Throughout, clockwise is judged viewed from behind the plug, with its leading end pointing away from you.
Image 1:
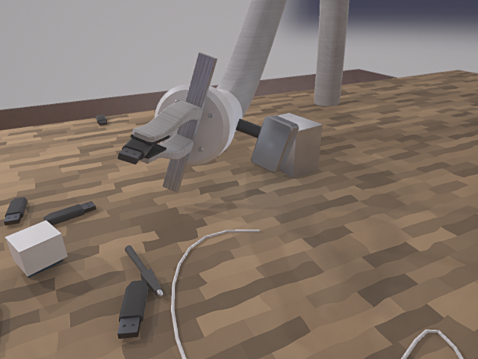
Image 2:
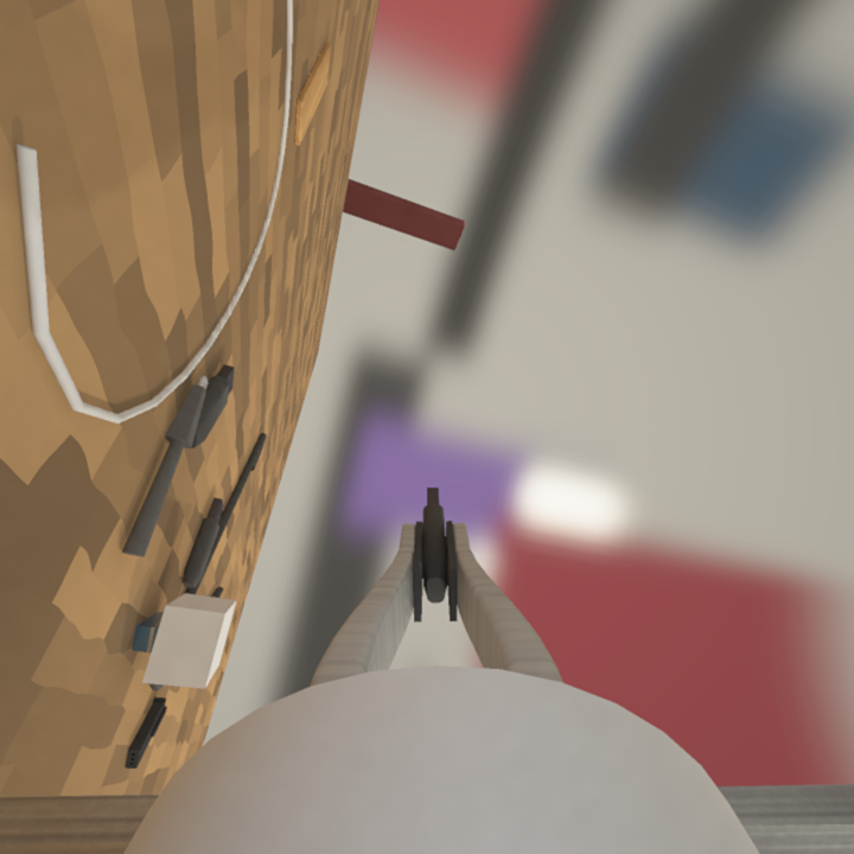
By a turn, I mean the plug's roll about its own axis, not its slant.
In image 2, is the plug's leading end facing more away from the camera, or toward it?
Away

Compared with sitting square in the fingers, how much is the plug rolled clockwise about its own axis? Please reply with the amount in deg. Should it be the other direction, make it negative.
0
